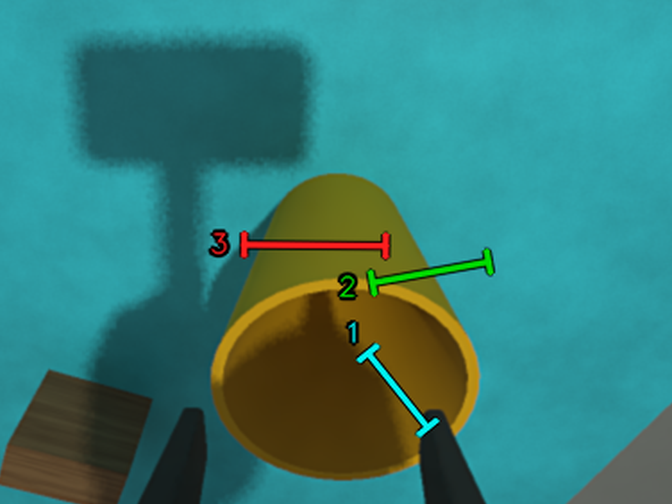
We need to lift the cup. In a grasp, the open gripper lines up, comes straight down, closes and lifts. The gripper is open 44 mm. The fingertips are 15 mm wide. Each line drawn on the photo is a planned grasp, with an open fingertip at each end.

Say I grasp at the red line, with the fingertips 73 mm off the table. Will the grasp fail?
Yes
